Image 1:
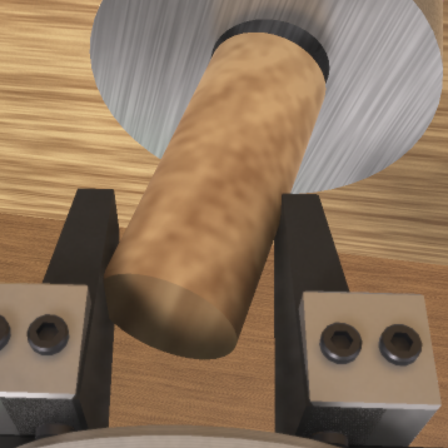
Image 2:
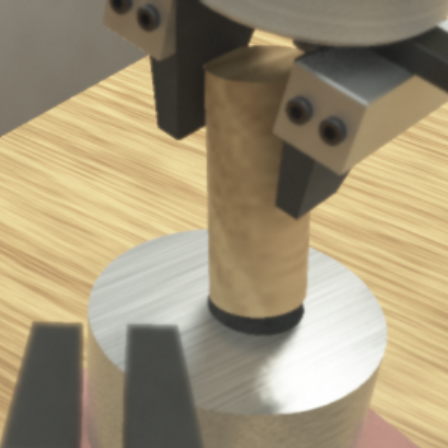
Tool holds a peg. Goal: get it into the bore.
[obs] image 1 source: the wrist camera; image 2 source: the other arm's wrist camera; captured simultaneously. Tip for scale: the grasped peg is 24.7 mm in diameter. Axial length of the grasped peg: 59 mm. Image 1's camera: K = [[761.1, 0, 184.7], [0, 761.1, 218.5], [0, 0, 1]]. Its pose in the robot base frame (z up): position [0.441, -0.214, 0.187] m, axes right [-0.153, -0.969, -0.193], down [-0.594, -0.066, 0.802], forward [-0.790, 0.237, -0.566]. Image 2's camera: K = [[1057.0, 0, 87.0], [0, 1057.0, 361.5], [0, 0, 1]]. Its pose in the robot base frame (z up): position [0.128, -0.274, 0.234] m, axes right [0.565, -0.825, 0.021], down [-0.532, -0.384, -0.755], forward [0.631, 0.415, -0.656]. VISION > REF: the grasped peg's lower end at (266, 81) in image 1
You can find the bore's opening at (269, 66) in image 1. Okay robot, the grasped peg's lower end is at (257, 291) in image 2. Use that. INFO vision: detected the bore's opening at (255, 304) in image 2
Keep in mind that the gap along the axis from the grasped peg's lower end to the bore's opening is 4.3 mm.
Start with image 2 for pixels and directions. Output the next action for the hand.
Tilt the peg's back end 7 degrees to the right and 5 degrees nearer to the camera, pivoting on its tip. Then guide it straight in.
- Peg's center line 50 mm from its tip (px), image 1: (184, 274)
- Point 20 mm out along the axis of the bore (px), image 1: (256, 137)
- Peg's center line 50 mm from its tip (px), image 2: (260, 102)
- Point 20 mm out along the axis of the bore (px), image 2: (265, 240)
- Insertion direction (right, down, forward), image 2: [-0.02, 0.75, 0.66]
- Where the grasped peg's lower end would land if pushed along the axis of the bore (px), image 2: (255, 304)
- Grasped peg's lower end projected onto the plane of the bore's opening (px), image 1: (269, 66)
